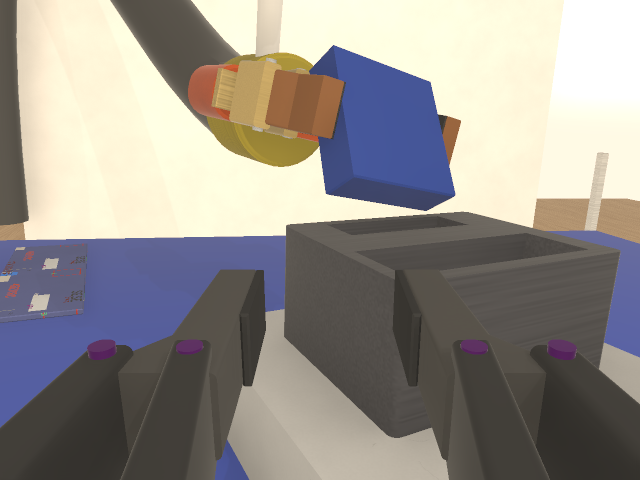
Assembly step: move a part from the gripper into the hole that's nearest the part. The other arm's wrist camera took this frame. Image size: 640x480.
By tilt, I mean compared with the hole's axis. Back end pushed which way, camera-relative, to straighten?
Toward the camera.

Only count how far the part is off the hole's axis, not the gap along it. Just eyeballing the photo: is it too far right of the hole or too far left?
It's too far left.

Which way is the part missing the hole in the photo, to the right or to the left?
It's missing it to the left.

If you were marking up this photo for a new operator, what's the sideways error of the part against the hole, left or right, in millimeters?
Left, 3 mm

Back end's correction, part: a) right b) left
a
